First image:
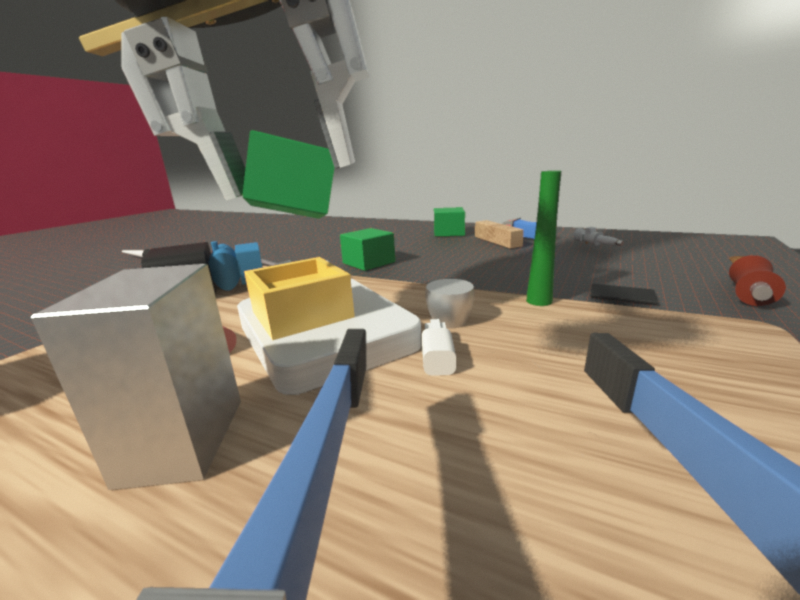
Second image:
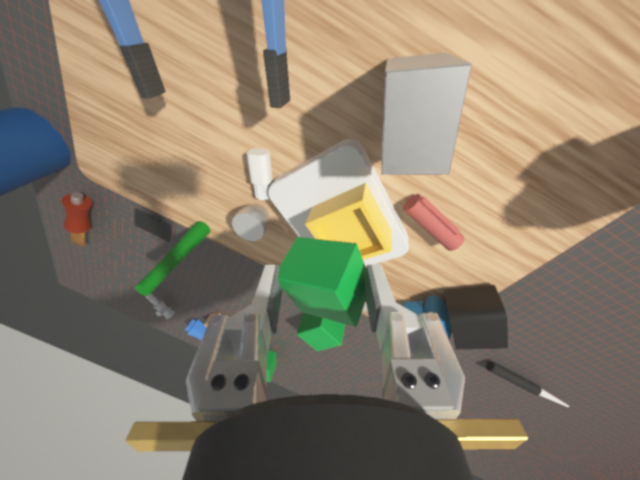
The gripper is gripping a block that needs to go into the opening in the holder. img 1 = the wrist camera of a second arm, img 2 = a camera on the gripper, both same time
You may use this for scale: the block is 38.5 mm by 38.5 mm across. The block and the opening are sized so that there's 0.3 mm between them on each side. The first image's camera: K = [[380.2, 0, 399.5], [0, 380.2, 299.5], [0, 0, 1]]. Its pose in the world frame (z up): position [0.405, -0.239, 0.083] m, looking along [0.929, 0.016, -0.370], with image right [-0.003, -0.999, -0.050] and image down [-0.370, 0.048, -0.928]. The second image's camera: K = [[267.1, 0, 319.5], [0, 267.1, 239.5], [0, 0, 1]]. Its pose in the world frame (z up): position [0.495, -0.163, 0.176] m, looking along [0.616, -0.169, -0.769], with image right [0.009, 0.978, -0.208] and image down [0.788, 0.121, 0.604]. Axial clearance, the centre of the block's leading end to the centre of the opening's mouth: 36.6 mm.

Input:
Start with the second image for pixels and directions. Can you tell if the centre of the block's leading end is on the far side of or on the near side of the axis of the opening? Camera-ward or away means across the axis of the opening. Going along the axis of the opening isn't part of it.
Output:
near side
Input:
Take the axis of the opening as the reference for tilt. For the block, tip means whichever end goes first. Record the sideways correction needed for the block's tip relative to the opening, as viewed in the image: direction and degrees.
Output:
Left, 10°
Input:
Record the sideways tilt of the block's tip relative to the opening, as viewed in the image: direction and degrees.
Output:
Right, 10°
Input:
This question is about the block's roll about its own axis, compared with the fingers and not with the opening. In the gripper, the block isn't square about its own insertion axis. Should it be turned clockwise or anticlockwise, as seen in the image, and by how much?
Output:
clockwise, 21°
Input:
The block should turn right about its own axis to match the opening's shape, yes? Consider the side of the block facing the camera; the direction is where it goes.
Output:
no
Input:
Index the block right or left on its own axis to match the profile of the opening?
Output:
left
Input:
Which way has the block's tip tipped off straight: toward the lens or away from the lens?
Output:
Toward the lens, by 17°.
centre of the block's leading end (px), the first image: [286, 210]
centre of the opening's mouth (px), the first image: [295, 272]
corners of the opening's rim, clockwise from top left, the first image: [252, 271], [316, 259], [340, 273], [269, 289]
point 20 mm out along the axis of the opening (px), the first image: [289, 238]
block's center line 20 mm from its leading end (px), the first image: [291, 170]
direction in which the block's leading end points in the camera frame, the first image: [-0.16, 0.98, 0.11]
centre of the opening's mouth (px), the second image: [348, 238]
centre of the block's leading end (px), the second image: [335, 259]
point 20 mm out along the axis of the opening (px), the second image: [344, 255]
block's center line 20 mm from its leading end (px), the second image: [322, 287]
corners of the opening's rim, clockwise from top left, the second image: [312, 226], [360, 207], [384, 249], [338, 263]
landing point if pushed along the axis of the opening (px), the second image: [344, 225]
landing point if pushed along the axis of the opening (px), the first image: [296, 278]
